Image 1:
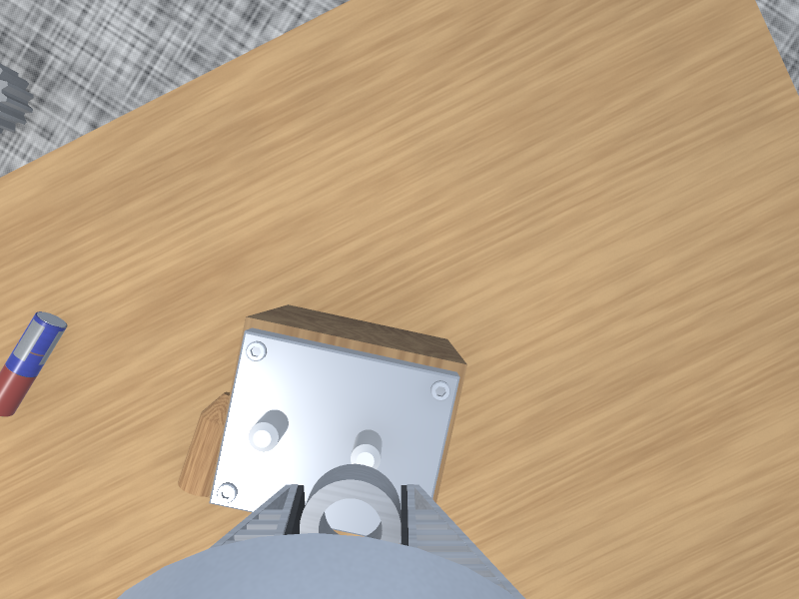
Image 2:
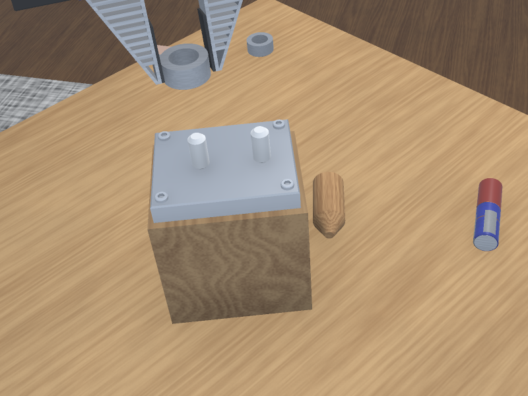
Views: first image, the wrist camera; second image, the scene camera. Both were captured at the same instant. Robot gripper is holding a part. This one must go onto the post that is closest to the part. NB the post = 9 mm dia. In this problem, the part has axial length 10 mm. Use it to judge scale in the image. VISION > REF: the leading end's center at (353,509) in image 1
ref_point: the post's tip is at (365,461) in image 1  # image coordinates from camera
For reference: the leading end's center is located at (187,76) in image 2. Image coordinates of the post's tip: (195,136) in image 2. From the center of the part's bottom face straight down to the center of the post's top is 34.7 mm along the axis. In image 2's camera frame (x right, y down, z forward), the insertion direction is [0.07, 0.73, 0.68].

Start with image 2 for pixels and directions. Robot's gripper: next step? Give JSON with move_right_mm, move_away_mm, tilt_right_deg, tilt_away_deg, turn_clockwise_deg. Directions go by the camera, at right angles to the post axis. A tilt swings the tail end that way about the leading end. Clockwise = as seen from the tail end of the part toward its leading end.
{"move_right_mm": -0.7, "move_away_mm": 0.1, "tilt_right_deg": 0, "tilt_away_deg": 0, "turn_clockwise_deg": 0}
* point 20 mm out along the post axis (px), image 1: (360,486)
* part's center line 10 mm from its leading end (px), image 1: (350,529)
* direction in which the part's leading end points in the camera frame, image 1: [0.00, -0.04, 1.00]
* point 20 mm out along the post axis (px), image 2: (190,102)
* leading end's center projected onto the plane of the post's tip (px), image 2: (197,135)
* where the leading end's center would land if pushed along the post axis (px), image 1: (362,460)
